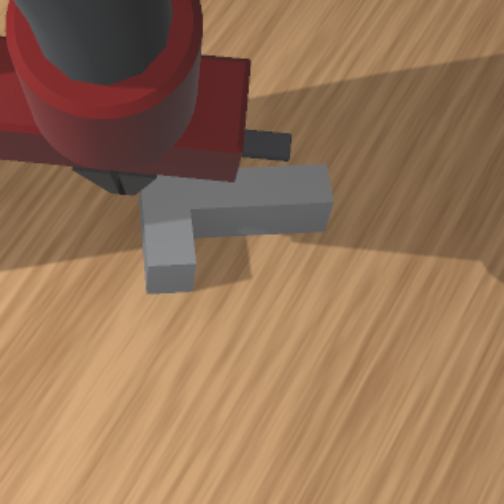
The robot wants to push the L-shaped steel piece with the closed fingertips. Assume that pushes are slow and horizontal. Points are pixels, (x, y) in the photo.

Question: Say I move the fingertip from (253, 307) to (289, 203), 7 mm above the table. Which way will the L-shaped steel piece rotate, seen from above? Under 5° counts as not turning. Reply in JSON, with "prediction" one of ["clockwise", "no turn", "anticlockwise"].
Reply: {"prediction": "anticlockwise"}
